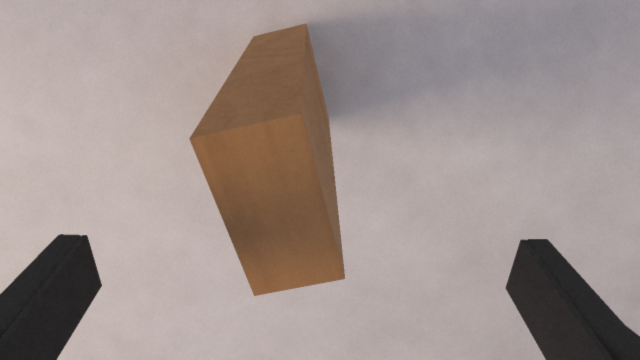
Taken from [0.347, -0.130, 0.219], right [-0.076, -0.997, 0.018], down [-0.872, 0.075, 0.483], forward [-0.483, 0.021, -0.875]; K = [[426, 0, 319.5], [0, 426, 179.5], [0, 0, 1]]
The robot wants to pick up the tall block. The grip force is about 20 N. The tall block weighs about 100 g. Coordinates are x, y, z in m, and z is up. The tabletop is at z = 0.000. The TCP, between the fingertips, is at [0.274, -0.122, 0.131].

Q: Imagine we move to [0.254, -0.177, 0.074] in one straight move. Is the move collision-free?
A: No

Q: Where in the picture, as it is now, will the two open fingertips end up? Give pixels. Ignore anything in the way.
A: [311, 197] and [583, 200]

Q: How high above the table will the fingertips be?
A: 0.074 m
